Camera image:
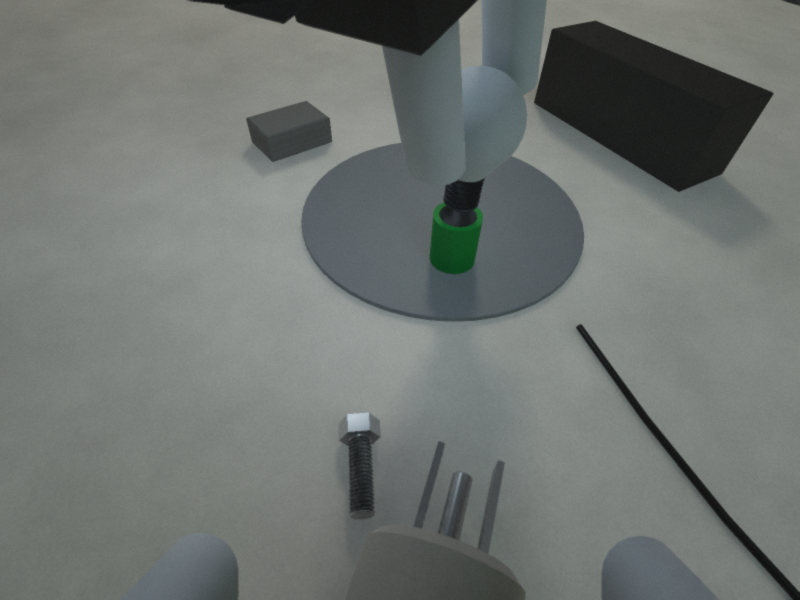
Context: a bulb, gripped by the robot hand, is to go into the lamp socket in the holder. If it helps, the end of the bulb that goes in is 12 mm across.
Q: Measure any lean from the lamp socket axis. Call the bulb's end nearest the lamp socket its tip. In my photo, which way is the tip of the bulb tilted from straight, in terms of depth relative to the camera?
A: Away from the camera

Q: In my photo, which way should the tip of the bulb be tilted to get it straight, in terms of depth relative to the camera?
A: Toward the camera

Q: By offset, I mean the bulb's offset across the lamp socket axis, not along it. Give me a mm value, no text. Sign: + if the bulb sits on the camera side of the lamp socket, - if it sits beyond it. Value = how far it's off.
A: -0.9

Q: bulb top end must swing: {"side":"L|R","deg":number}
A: {"side":"L","deg":2}

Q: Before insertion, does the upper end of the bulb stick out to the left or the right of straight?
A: right

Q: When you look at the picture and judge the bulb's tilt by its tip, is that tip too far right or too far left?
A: The tip is too far left.
